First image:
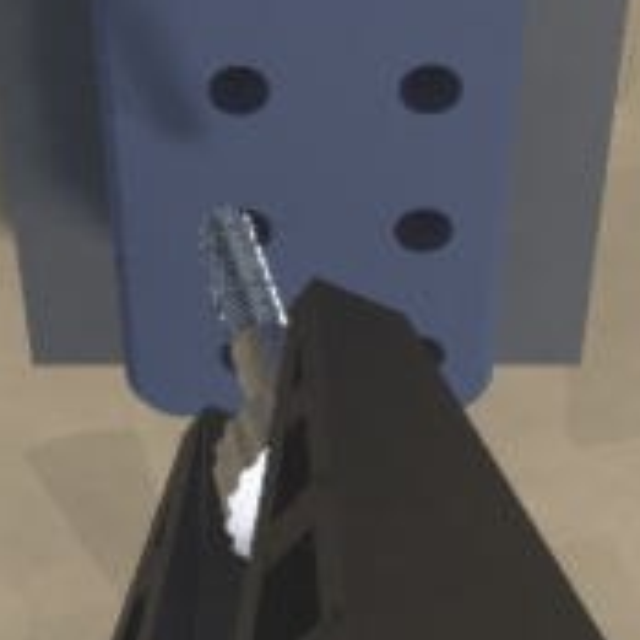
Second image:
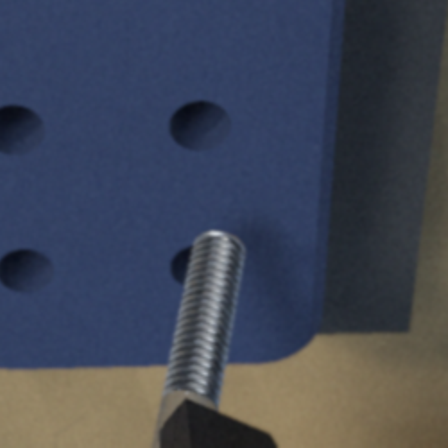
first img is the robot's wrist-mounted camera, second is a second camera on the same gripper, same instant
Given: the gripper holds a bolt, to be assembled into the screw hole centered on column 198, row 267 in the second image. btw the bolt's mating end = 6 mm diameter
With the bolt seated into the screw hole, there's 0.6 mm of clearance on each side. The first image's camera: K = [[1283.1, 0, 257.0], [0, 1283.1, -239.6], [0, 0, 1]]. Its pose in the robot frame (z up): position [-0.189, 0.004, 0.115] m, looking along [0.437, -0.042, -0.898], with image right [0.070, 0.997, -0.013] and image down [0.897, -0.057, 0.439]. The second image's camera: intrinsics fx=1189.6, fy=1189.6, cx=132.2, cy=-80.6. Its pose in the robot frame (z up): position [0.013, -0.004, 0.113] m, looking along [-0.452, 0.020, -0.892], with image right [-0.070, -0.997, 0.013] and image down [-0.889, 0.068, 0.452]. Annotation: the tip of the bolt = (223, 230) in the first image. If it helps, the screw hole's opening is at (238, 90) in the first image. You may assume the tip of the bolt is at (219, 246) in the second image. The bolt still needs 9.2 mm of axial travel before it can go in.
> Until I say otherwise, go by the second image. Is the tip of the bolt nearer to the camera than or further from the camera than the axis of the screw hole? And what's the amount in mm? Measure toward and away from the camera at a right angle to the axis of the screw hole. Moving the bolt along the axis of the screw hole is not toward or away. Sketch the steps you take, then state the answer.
The second image: leading end at (219, 246), screw hole at (198, 267)
The first image: leading end at (223, 230), screw hole at (238, 90)
Let g be the gap along the axis, d the offset away from the second image's camera, and s the offset to the right in the second image
s ≈ 2.7 mm
In the second image it looks -2.1 mm out along the axis: 0.69 g + 0.73 d - 0.01 s = -2.1
In the first image it looks 14.9 mm out along the axis: 0.65 g - 0.75 d + 0.11 s = 14.9
Solving: g = 9.2 mm, d = -11.5 mm
Answer: nearer, 11.5 mm
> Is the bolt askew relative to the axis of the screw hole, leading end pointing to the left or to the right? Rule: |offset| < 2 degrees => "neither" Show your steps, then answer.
Leading end at (219, 246)
10 mm back along its center line: (205, 323)
If it were straight, that would be at (227, 312)
The difference has a component of 23.2 px to the left
At about 9.45 px/mm, that's 23.2 / 9.45 = 2.5 mm
Its rear end leans asin(2.5 / 10) = 14° that way, so its leading end points to the right
Answer: right
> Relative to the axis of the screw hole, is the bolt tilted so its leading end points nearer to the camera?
yes
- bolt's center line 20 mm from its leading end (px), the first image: (262, 350)
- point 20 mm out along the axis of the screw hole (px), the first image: (233, 226)
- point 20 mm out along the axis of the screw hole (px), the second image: (210, 397)
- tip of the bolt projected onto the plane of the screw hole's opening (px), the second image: (213, 192)
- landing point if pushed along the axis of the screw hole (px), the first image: (226, 169)
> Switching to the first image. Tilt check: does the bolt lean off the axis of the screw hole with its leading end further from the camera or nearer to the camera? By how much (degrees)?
further, 13 degrees
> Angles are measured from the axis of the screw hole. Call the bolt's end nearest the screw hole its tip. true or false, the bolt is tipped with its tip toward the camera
false
